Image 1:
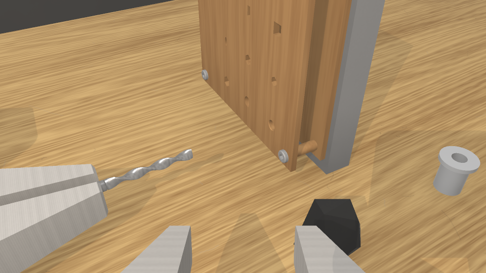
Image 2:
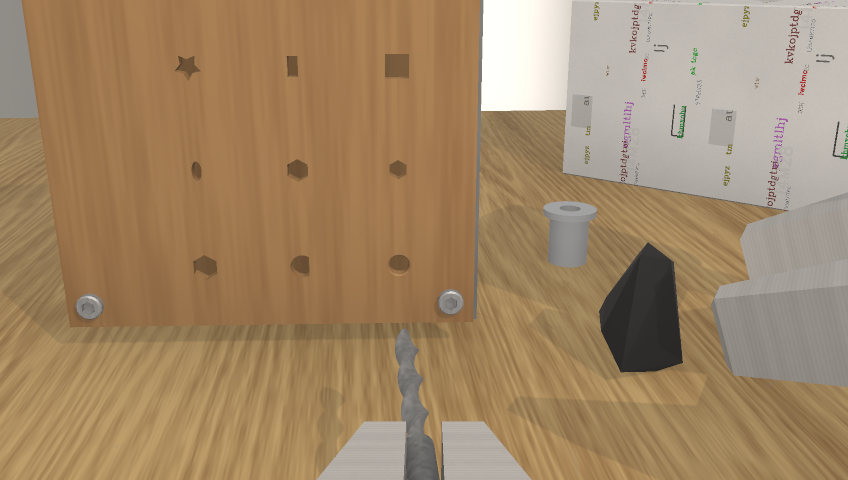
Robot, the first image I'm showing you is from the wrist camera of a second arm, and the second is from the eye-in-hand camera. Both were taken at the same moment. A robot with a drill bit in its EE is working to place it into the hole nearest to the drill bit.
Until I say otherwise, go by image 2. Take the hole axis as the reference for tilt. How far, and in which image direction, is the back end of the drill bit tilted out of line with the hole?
3° to the right
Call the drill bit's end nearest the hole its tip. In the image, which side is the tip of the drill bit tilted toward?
Left
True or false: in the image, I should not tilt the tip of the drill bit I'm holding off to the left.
True
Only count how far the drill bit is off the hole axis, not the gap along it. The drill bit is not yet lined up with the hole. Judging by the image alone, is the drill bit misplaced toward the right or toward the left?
Toward the right
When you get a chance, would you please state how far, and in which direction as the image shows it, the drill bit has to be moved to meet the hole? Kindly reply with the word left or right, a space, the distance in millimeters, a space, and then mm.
left 1.1 mm
